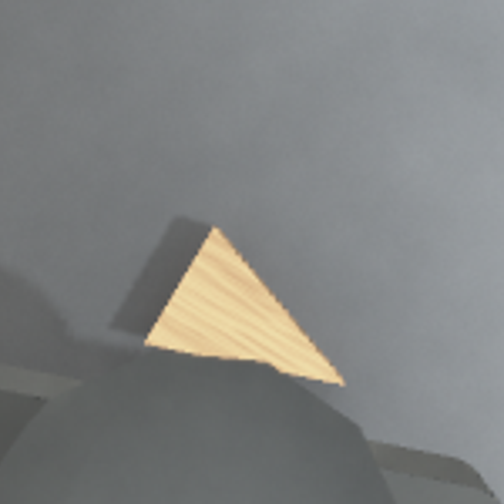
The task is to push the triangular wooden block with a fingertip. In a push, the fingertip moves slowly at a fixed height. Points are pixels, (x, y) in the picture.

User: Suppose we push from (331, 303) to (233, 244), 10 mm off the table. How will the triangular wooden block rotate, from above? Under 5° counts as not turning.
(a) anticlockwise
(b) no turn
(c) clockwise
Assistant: a
